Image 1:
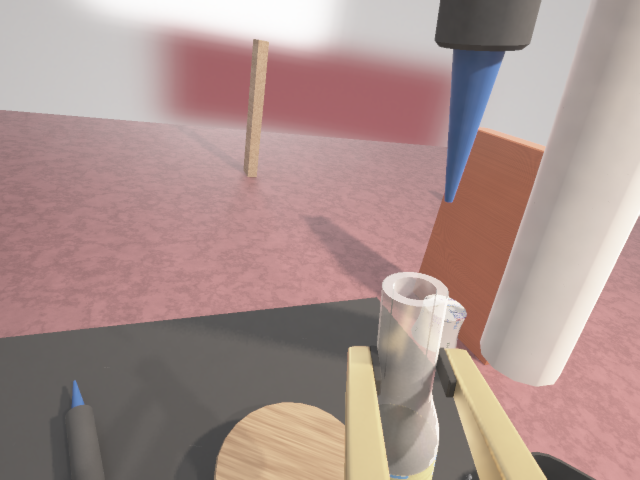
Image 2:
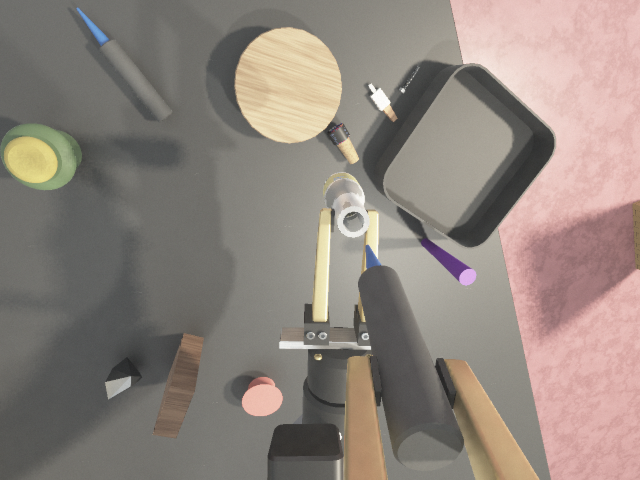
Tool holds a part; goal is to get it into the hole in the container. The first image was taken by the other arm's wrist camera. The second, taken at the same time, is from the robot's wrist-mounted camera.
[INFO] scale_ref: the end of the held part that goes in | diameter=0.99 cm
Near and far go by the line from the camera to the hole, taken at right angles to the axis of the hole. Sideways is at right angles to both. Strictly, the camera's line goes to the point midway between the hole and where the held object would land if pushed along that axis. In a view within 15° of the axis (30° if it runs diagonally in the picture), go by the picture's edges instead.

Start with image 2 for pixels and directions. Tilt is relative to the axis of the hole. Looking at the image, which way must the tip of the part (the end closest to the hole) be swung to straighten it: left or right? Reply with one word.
left
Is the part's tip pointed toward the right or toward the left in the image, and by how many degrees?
Toward the right, 3°
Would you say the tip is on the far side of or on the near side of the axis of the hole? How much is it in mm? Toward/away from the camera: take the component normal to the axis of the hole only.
5.7 mm to the far side
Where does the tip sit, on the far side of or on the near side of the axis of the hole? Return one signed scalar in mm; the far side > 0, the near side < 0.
5.7
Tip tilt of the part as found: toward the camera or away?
As found, the tip is tilted 6° toward the camera.
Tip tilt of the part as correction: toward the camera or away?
As correction, the tip should be tilted 6° away from the camera.
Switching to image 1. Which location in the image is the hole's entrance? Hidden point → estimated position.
(414, 287)
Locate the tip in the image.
(448, 200)
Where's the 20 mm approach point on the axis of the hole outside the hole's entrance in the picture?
(423, 222)
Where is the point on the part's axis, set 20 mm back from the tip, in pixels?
(465, 116)
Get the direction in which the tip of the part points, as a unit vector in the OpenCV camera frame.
[-0.01, 0.85, 0.53]
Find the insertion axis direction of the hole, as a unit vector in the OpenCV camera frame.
[-0.01, 0.91, 0.42]
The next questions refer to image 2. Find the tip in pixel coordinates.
(367, 246)
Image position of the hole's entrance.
(353, 222)
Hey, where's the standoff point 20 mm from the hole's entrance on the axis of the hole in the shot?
(357, 233)
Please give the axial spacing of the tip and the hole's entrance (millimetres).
27.5
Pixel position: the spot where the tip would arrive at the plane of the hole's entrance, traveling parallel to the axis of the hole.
(360, 229)
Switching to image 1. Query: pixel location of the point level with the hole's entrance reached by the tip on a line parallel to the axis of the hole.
(433, 296)
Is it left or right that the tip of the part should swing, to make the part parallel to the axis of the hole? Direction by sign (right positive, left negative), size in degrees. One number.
2
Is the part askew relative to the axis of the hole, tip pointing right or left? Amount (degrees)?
2° left
